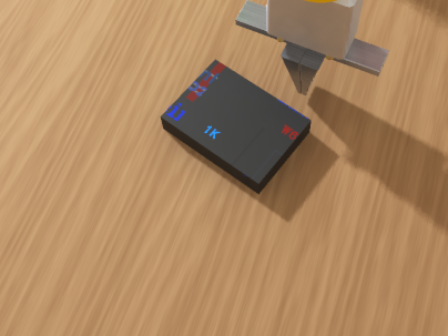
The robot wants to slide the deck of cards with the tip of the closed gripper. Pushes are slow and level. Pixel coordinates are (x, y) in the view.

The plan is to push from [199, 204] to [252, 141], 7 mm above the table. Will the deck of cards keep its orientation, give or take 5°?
No
